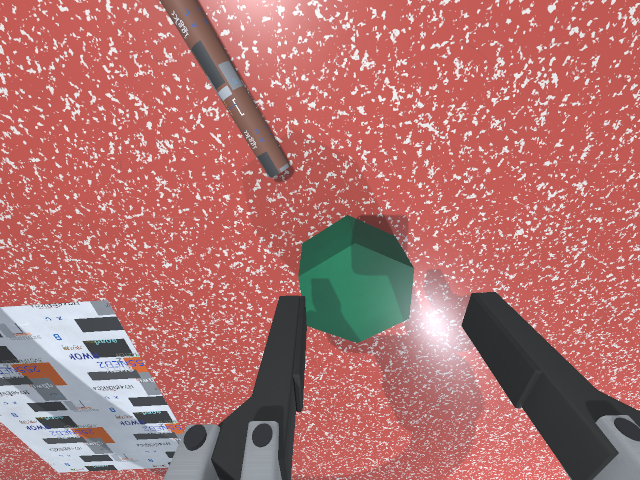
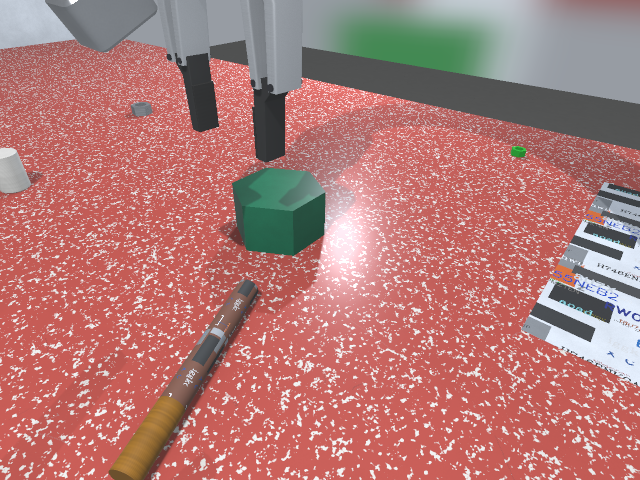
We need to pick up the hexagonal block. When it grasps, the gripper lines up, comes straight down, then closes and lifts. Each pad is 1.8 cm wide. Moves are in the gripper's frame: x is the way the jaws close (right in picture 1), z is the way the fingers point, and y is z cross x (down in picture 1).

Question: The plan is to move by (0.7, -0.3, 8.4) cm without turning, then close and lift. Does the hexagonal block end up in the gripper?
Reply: No

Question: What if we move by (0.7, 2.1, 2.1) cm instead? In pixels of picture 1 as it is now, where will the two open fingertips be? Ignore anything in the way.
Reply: (322, 314) and (448, 312)

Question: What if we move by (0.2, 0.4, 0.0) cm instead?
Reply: (312, 319) and (468, 317)

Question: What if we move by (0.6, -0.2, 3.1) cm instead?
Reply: (319, 268) and (447, 265)

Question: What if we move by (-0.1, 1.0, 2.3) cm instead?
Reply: (307, 296) and (436, 294)

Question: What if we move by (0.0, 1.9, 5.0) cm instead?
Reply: (310, 279) and (417, 277)

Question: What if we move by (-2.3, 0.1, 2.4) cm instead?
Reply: (263, 280) and (396, 278)

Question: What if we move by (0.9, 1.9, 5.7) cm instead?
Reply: (325, 272) and (428, 270)
